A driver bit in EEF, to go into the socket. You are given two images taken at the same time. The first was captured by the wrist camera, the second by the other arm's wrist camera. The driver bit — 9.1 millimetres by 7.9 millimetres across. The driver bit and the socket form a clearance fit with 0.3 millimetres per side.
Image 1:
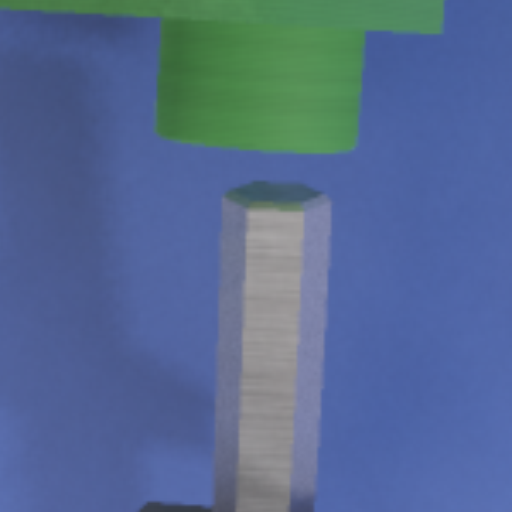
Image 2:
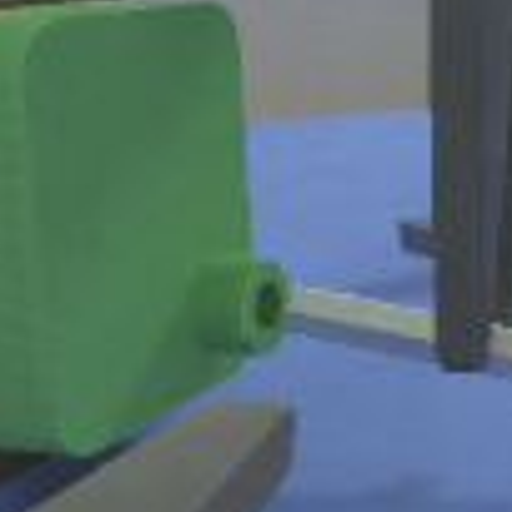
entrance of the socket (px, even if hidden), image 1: x=255, y=141
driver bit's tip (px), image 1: x=277, y=192
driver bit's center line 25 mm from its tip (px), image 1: x=265, y=468
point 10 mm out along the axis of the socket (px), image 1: x=246, y=261
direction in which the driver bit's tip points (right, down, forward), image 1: [0.02, -0.94, -0.33]
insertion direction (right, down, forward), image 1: [0.06, -0.98, -0.20]
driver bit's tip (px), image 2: x=295, y=309
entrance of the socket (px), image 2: x=267, y=307
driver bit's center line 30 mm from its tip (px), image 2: x=460, y=343
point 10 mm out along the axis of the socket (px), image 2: x=321, y=310
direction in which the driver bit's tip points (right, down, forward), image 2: [-0.95, -0.17, 0.27]
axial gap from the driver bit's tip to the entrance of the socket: 0.40 cm
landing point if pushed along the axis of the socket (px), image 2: x=273, y=308
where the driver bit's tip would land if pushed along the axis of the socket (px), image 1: x=280, y=143
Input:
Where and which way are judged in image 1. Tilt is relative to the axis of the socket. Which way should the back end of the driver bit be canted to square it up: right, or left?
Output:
It should be canted left.
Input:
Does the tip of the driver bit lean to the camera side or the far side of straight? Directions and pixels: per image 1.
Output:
It leans to the camera side, by 8°.
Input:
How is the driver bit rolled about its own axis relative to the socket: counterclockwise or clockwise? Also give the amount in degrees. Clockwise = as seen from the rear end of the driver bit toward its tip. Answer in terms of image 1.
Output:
clockwise, 15 degrees
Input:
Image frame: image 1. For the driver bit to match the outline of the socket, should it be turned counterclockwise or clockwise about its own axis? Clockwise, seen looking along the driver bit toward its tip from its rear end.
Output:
counterclockwise
